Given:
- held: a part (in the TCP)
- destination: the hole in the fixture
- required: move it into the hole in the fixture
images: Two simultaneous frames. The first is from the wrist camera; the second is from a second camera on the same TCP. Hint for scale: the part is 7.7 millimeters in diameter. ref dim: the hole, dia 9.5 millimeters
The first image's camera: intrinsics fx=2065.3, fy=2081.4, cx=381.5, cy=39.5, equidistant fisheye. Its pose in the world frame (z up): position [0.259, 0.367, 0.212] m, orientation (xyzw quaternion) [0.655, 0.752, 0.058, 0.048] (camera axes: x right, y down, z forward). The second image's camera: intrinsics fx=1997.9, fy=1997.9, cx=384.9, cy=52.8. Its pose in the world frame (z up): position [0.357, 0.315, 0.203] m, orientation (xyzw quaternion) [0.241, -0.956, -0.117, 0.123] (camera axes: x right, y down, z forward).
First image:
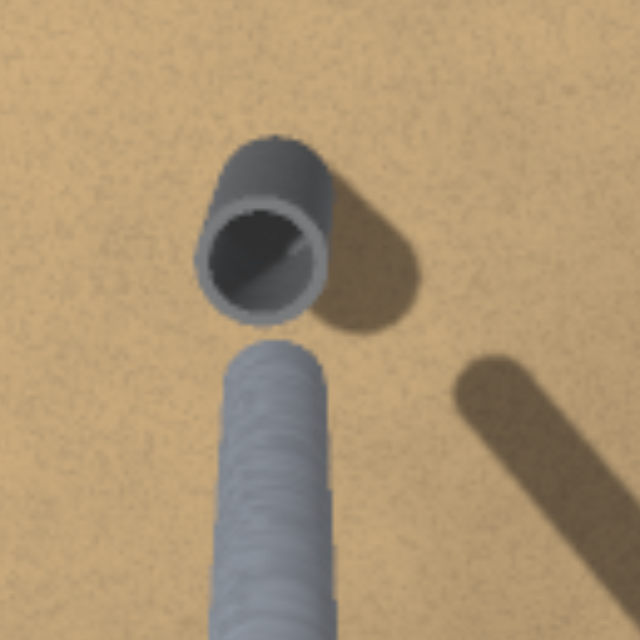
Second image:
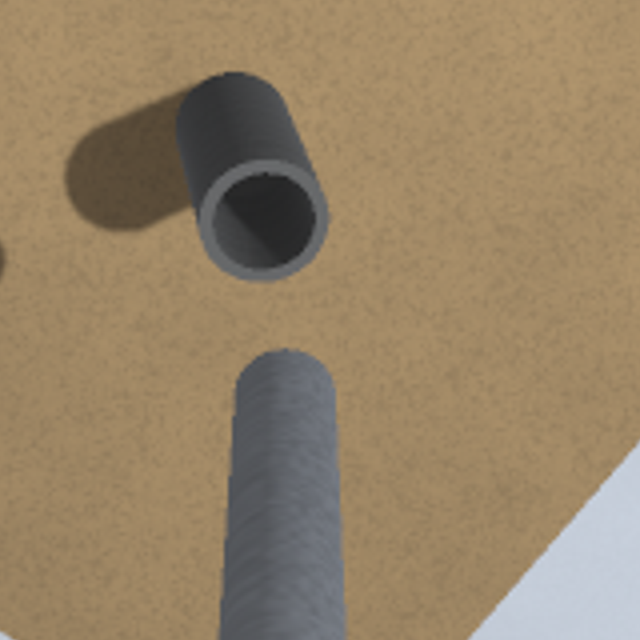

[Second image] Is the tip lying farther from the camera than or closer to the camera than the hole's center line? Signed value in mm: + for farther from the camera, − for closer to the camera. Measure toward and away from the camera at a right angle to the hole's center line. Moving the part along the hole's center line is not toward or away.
1
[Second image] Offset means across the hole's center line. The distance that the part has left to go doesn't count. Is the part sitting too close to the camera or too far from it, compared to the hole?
Too far
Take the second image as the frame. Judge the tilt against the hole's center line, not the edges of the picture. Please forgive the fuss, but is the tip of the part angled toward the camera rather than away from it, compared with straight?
No
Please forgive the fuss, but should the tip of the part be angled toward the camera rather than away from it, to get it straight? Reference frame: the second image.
Yes
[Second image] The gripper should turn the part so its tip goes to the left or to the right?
So the tip goes to the left.
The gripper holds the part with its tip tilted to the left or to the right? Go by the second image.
The tip is tilted to the right.
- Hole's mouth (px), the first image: (261, 262)
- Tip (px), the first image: (274, 386)
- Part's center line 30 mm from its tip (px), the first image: (273, 596)
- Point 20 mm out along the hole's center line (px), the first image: (247, 326)
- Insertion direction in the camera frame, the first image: [0.00, -0.15, 0.99]
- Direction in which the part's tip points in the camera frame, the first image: [-0.04, -0.28, 0.96]
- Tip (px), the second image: (285, 395)
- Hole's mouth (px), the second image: (264, 221)
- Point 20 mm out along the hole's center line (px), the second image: (293, 310)
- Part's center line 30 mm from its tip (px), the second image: (282, 608)
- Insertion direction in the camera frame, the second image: [-0.18, -0.28, 0.94]
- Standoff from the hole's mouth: 31 mm
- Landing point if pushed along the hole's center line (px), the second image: (240, 243)
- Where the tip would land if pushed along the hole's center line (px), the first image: (291, 276)
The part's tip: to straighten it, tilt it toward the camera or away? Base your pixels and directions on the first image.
Away, by 7°.
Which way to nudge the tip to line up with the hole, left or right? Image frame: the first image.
Left
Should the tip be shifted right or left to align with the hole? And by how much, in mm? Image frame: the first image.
Left, 3 mm
